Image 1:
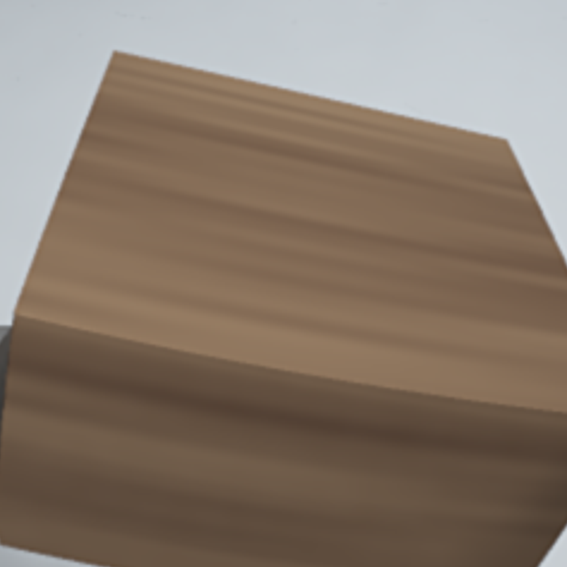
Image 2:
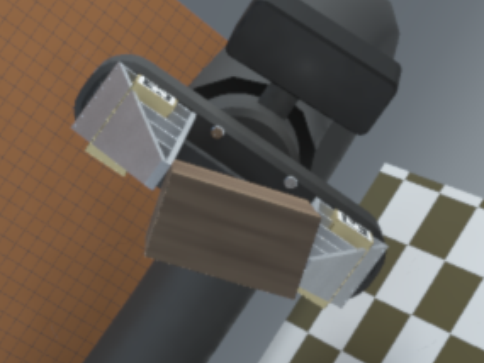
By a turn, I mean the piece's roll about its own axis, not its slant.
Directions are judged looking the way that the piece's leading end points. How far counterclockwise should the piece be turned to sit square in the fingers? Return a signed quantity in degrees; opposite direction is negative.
17
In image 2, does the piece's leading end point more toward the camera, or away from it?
toward
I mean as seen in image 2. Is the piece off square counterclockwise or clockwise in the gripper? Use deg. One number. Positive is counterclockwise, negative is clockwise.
17
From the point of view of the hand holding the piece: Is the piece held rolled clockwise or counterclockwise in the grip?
clockwise
